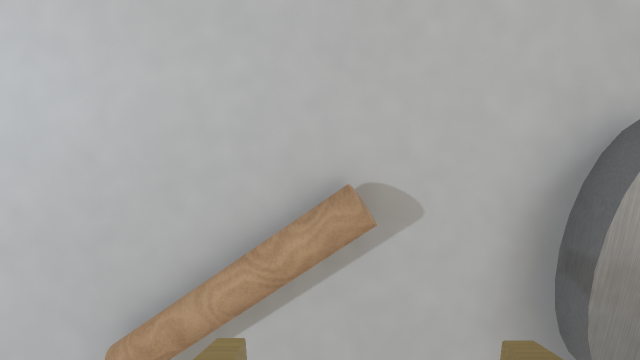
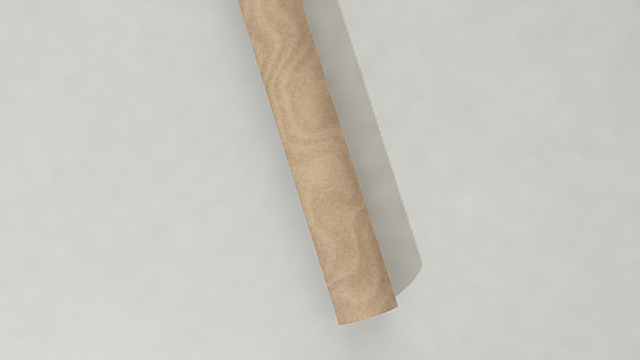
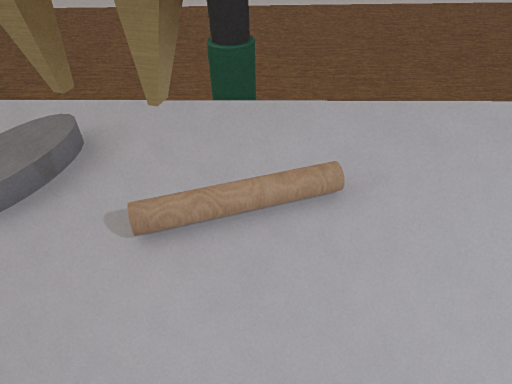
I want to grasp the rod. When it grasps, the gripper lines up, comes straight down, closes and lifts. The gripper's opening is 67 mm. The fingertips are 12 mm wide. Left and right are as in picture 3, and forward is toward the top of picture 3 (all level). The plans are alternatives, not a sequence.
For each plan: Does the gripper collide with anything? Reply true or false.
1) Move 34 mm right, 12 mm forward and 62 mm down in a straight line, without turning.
false
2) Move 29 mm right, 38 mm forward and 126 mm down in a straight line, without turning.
true
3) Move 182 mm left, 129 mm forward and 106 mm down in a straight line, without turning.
true
